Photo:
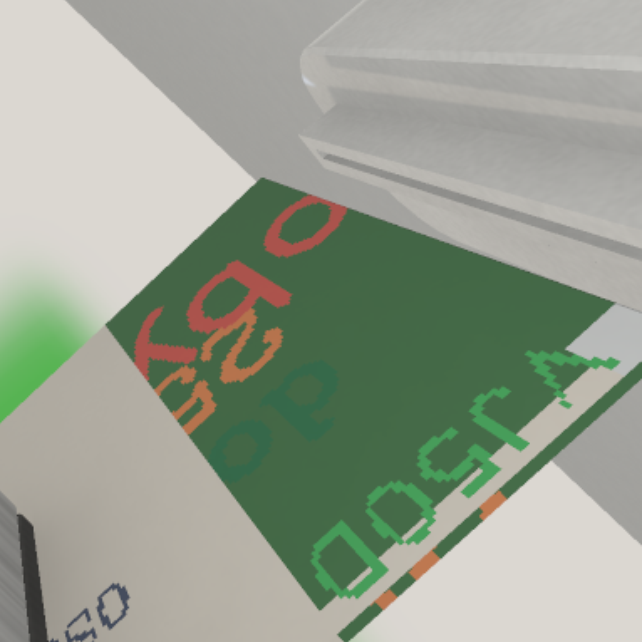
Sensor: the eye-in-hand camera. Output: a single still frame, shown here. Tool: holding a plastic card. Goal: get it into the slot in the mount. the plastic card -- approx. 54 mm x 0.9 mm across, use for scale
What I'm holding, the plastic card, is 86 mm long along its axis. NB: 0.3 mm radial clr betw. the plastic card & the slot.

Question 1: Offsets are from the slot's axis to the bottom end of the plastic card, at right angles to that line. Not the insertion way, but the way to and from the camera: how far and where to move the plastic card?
2 mm farther from the camera
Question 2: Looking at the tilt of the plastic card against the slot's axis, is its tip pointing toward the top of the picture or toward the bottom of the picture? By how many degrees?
4° up
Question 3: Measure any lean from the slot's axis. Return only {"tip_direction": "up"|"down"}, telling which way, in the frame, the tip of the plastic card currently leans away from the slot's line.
{"tip_direction": "up"}
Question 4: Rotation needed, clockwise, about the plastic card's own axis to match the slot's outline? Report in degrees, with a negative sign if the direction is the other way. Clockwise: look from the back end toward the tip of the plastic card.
-1
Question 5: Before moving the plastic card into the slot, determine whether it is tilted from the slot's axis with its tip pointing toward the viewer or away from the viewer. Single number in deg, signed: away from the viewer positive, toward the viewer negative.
+1
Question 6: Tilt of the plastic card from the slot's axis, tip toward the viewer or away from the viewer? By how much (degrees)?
1° away
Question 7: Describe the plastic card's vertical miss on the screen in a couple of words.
Too far up
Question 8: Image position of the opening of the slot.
(456, 196)
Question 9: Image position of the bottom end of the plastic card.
(398, 226)
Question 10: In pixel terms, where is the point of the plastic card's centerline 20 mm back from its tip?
(236, 377)
